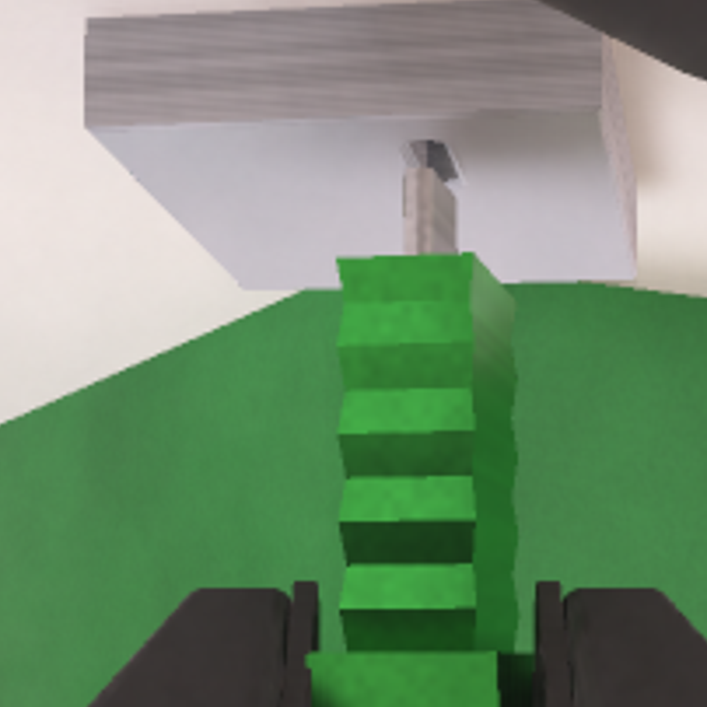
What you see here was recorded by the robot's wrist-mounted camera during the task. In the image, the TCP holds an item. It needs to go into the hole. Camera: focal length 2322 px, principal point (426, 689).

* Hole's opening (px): (433, 166)
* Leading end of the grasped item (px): (430, 184)
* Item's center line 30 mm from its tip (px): (434, 599)
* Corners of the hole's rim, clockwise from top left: (404, 143), (439, 142), (460, 187), (428, 189)
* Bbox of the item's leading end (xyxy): [402, 166, 457, 201]
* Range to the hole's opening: 18.3 cm
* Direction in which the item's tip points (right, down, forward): [-0.01, -1.00, -0.01]
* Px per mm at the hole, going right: 13.0
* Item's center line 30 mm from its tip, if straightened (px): (430, 598)
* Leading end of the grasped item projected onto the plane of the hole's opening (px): (430, 126)
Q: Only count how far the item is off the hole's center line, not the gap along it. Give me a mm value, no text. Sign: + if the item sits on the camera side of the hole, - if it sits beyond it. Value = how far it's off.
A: 10.6
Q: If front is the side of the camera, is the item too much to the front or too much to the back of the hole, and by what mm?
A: Too much to the front, 10.6 mm.
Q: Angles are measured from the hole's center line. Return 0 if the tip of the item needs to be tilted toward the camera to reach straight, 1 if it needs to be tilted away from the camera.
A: 1
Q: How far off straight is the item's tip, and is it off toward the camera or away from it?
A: 3°, toward the camera
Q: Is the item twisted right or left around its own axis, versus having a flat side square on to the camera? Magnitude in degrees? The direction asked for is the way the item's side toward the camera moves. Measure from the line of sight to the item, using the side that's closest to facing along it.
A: Left, 10 deg
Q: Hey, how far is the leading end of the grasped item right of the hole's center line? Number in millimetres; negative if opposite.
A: -0.2
